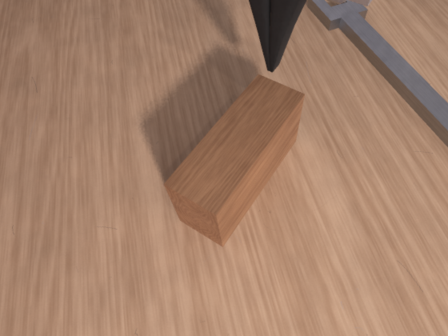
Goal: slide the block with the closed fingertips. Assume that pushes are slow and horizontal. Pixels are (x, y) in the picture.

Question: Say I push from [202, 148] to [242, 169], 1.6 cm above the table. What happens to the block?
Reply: It slides along with almost no turn.
